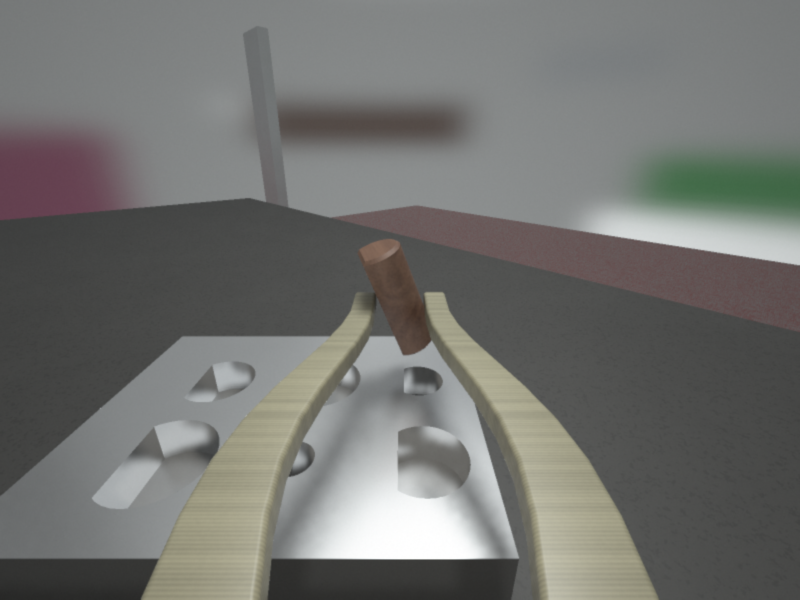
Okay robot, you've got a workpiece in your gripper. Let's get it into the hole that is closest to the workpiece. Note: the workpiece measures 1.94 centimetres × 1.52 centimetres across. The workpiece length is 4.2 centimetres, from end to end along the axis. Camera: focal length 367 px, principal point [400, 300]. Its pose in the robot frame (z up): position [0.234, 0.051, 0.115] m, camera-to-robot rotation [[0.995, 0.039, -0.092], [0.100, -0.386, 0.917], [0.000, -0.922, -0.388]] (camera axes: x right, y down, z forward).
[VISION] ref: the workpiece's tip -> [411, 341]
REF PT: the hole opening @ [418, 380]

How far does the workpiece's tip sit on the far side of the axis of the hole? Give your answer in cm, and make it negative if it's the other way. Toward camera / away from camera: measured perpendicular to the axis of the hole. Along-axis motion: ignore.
0.47

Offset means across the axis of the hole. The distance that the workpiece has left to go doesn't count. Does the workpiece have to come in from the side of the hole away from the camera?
Yes

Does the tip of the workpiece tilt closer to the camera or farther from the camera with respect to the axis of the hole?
Farther

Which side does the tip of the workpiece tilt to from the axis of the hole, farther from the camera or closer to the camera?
Farther

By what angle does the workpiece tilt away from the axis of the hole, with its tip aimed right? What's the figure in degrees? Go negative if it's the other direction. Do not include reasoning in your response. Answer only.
19

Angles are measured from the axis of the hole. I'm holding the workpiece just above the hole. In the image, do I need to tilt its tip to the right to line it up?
No

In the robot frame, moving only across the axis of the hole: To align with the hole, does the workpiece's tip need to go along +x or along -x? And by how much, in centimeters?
0.32 cm +x

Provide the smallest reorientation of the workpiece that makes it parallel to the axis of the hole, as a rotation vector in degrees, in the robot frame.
[-8, 19, 0]

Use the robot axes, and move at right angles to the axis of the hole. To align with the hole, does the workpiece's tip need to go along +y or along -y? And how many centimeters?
0.45 cm -y

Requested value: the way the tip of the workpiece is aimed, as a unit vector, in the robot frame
[0.33, 0.13, -0.94]

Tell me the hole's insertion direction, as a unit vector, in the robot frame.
[0.00, 0.00, -1.00]

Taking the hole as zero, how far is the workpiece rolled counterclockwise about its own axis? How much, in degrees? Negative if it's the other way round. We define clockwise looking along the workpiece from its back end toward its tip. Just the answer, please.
13
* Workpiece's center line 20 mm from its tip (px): [394, 301]
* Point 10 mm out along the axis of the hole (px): [418, 359]
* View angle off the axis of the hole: 55°
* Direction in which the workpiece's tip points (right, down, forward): [0.34, 0.82, 0.46]
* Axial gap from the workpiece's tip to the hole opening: 1.51 cm
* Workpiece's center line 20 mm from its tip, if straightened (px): [412, 295]
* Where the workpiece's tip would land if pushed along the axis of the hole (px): [411, 373]
